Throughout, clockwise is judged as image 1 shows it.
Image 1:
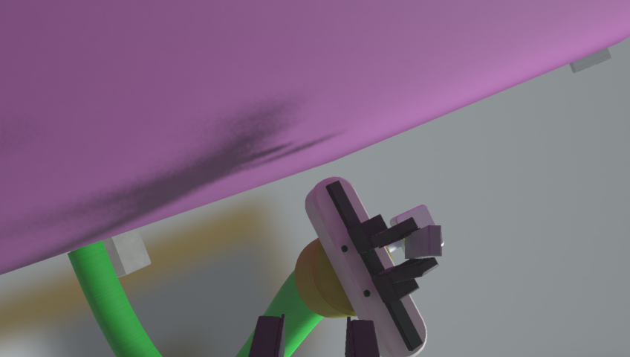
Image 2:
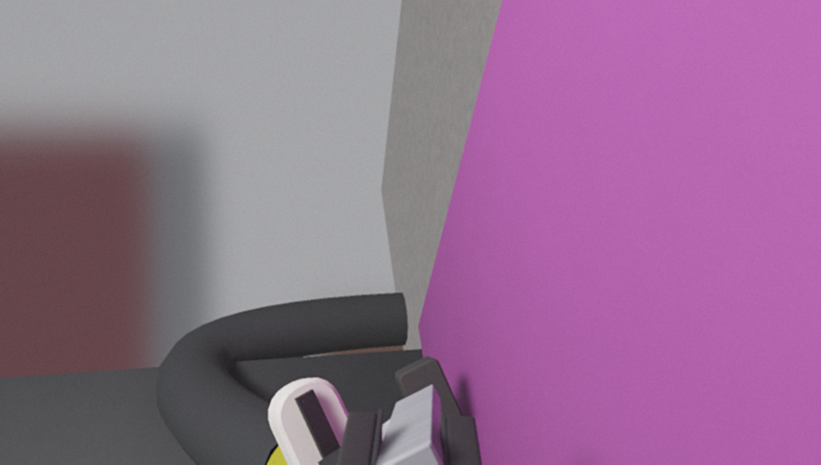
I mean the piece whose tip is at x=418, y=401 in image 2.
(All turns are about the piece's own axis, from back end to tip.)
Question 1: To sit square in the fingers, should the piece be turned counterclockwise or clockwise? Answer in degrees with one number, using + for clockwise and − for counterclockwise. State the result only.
-29
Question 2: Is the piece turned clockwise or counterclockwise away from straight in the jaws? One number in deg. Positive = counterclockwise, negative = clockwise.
-29
